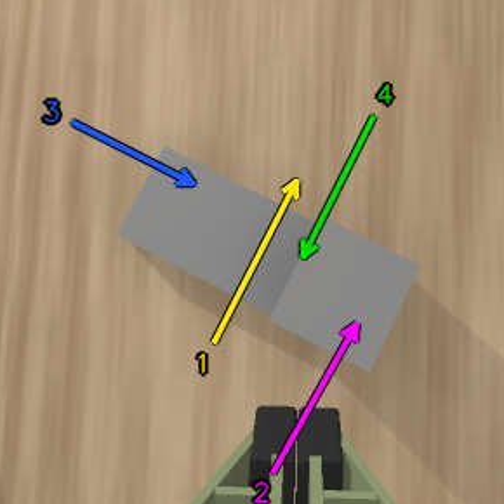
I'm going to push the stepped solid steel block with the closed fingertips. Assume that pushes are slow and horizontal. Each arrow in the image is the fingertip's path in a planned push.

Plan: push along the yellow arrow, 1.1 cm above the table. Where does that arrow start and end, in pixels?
From (214, 341) to (296, 181)

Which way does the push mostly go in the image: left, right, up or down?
up

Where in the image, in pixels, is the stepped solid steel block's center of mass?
(296, 269)

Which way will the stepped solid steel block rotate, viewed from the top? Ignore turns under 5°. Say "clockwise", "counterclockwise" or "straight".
clockwise
